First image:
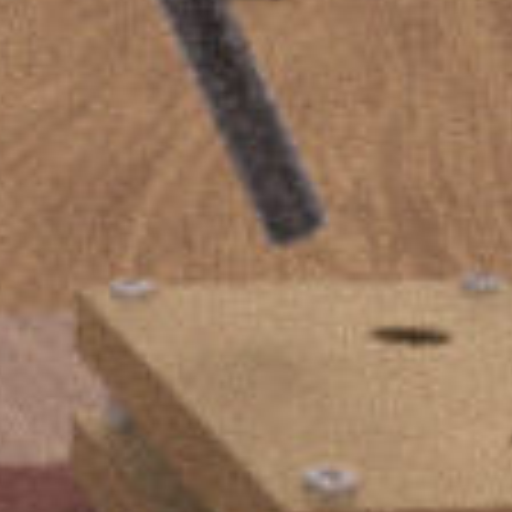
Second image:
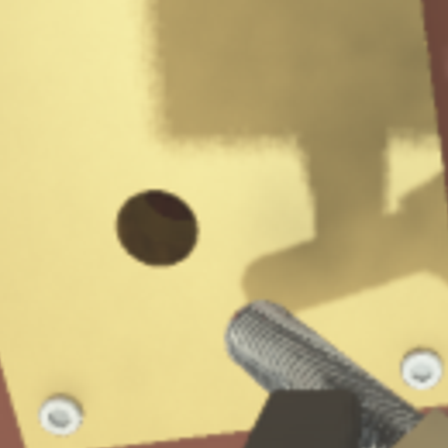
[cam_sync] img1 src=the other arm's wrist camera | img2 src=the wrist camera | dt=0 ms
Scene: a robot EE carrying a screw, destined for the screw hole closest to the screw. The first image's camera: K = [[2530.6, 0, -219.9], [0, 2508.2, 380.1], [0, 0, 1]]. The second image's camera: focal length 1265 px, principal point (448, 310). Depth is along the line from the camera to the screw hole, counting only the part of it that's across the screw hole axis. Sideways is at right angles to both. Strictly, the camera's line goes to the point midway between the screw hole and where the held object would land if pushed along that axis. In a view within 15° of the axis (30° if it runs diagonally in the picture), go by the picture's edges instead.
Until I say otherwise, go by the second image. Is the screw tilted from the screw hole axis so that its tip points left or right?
Left
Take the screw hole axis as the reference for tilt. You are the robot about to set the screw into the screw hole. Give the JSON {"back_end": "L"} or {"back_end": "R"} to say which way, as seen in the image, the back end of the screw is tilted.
{"back_end": "R"}
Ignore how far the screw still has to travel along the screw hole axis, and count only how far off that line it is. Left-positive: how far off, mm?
-14 mm
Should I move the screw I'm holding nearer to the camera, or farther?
I should move it nearer.
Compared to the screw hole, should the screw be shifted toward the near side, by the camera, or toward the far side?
Toward the near side, 4 mm.
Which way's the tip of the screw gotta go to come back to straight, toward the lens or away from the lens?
Toward
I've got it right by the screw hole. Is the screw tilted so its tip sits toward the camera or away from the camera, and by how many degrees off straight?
Tip away from the camera, 14.4°
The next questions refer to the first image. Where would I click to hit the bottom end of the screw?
(299, 233)
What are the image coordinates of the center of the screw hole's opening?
(410, 335)
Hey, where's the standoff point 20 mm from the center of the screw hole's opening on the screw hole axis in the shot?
(423, 162)
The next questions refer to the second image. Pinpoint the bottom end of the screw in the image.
(257, 333)
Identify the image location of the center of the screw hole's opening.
(157, 228)
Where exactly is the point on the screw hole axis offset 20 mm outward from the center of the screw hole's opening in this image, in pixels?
(122, 299)
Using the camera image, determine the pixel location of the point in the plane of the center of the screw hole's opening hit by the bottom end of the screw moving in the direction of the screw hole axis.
(266, 297)
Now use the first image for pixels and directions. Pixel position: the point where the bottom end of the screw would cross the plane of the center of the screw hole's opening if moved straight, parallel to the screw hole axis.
(293, 316)
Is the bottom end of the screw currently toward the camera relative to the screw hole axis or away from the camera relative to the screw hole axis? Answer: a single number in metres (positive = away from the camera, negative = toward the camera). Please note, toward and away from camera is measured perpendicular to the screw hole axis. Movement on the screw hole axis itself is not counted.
+0.006
